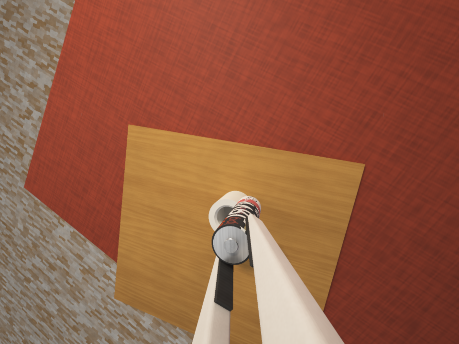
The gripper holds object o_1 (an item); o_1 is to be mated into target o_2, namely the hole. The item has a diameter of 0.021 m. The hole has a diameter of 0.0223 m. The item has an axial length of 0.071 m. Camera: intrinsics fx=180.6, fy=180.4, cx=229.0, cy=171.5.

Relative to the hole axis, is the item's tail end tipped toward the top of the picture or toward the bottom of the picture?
Up
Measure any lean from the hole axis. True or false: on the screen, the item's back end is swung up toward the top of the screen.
True
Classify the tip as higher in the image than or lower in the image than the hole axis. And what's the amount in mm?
Higher, 14.5 mm
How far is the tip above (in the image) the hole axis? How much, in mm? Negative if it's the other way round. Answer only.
14.5
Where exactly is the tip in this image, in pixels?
(248, 207)
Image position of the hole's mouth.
(227, 218)
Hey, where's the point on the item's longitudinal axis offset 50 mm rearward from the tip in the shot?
(238, 229)
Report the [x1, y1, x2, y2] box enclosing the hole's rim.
[216, 207, 238, 229]
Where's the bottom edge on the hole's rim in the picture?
(227, 229)
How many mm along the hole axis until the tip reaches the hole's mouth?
7.2 mm
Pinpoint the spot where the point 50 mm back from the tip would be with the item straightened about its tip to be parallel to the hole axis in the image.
(236, 232)
